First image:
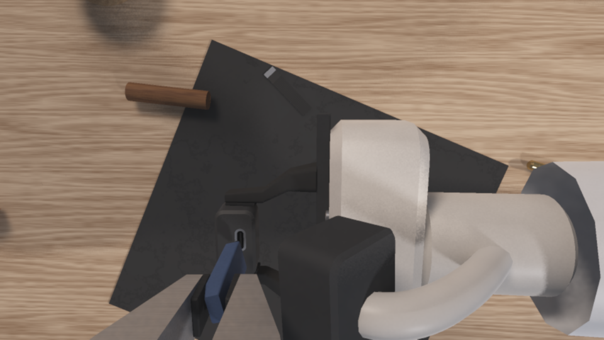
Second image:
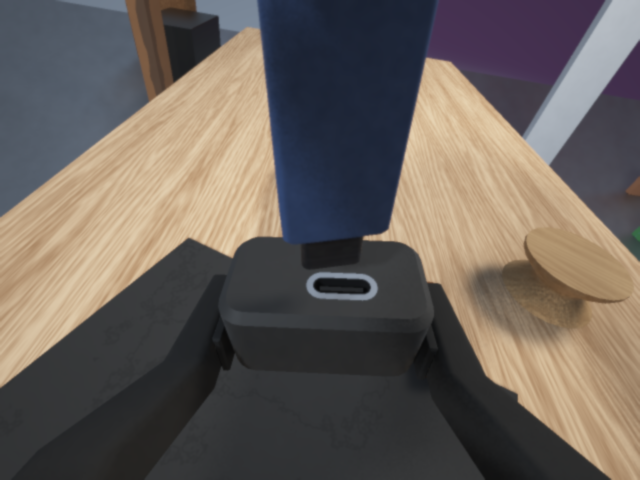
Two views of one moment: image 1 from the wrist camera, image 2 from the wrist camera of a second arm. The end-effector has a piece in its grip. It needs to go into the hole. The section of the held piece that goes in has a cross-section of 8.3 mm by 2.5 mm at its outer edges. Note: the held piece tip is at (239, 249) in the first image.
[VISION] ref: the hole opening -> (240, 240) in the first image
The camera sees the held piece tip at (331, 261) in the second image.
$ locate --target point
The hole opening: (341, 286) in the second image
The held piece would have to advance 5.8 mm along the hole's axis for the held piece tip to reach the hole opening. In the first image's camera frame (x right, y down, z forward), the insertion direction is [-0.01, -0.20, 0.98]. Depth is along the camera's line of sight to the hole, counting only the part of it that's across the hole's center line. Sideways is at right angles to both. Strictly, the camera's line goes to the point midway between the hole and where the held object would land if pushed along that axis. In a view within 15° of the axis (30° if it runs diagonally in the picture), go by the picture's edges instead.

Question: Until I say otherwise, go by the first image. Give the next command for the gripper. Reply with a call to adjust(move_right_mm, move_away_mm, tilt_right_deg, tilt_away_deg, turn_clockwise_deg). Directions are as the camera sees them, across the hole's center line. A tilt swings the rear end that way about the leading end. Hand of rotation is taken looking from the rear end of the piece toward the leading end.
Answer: adjust(-1.0, -1.6, 0, 0, 13)
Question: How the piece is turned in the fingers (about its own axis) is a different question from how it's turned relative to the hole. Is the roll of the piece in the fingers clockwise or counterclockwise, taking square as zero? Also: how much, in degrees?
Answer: Counterclockwise, 12.7 deg
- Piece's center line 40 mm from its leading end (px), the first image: (219, 298)
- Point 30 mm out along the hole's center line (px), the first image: (227, 271)
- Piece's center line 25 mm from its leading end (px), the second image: (341, 60)
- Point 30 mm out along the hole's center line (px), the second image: (362, 69)
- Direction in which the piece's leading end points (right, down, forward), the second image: [-0.01, 0.72, 0.69]
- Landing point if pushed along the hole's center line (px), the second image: (329, 286)
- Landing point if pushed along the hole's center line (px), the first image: (241, 243)
